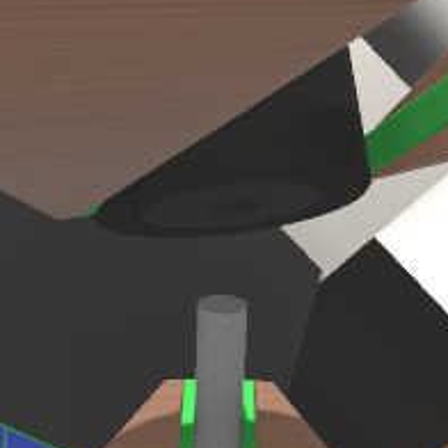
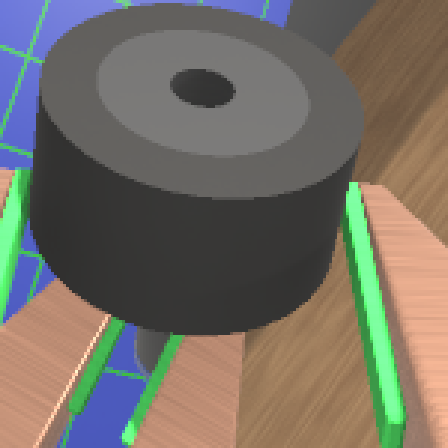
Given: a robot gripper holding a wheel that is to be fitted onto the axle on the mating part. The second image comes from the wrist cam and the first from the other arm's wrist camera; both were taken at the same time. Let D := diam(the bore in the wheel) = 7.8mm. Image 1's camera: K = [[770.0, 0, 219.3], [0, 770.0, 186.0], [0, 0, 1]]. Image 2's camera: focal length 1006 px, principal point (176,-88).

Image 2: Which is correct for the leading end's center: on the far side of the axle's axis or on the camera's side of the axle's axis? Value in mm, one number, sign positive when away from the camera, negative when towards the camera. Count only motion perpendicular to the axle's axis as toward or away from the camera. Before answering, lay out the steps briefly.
Image 2: leading end at (181,217), axle at (195,210)
Image 1: leading end at (231,208), axle at (222,304)
Let g be the gap along the axis, d the offset away from image 2's camera, and s the offset to the right in image 2
s ≈ -1.7 mm
In image 2 it looks -1.3 mm out along the axis: 0.34 g + 0.94 d + 0.02 s = -1.3
In image 1 it looks 13.1 mm out along the axis: 0.93 g + 0.36 d + 0.12 s = 13.1
Solving: g = 17.2 mm, d = -7.6 mm
Answer: -7.6
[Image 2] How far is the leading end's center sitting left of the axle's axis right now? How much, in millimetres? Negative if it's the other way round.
1.7
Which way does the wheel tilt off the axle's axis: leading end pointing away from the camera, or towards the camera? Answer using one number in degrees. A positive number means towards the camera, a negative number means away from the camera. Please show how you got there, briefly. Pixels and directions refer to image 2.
Leading end at (181,217)
20 mm back along its center line: (202,88)
If it were straight, that would be at (190,157)
The difference has a component of 79.6 px away from the camera
At about 8.07 px/mm, that's 79.6 / 8.07 = 9.9 mm
Its tail end leans asin(9.9 / 20) = 30° that way, so its leading end points towards the camera
Answer: 30
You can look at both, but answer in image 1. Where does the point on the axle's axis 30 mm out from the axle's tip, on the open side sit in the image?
(230,108)
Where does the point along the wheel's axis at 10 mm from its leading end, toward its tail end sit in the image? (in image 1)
(223,139)
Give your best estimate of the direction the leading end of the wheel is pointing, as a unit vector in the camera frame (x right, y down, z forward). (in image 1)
[0.12, 0.96, -0.25]
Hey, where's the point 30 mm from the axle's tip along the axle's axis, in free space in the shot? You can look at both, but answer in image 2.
(210,125)
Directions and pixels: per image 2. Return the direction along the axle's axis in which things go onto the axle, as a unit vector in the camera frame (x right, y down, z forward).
[-0.05, 0.58, 0.81]
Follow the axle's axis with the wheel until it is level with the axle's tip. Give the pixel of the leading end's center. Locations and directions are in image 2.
(174,258)
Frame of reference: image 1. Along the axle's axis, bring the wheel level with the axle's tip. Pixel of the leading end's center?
(226,324)
